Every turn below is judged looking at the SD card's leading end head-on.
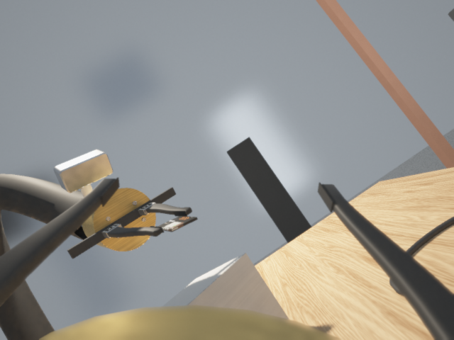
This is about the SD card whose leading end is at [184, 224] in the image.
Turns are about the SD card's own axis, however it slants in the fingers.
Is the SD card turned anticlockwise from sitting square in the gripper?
No

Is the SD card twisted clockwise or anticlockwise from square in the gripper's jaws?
Clockwise
